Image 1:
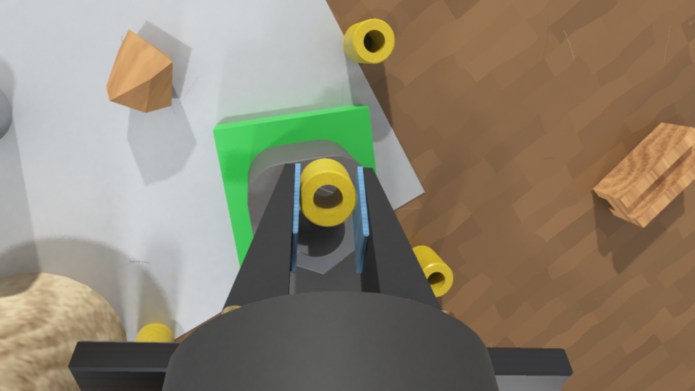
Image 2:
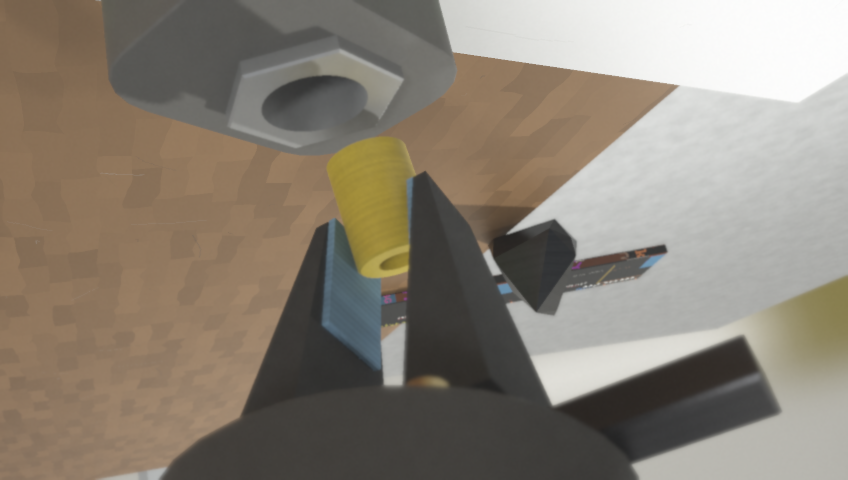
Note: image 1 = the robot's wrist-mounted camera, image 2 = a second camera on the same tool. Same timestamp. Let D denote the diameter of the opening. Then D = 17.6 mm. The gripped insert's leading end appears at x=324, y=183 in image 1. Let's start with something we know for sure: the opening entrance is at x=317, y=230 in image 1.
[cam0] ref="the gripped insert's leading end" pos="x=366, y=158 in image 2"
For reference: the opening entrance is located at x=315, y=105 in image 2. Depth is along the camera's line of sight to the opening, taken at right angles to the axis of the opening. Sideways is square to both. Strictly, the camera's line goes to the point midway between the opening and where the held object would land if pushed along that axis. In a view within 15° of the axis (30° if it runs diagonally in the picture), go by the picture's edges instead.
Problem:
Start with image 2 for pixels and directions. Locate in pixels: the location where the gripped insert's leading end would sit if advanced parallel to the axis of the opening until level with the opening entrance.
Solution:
x=362, y=137
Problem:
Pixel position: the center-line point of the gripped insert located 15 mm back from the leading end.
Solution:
x=390, y=232
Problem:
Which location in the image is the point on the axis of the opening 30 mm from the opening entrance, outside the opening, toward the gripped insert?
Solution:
x=348, y=275
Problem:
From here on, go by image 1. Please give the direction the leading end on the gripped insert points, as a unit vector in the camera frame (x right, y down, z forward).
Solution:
[-0.08, -0.22, 0.97]
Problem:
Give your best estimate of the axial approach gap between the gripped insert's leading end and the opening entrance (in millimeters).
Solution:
4
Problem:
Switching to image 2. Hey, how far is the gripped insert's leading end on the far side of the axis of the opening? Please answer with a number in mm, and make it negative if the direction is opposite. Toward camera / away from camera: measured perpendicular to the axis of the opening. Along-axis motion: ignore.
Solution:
+15
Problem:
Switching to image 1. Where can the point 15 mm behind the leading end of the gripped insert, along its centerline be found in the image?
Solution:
x=327, y=194
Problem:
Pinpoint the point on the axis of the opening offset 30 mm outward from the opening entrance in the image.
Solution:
x=331, y=267
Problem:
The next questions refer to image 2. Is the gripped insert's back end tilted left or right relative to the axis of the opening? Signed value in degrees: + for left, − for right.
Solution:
-6
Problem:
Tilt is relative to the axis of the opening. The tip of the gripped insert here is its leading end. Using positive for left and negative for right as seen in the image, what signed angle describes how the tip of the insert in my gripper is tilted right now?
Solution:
6°
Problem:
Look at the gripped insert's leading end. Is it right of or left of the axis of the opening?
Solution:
Right
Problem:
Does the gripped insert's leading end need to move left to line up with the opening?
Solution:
Yes
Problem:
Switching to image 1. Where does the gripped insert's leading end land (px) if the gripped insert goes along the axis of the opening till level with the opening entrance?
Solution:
x=322, y=180
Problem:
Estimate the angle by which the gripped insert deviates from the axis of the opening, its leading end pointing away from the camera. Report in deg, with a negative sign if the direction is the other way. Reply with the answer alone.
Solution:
+4
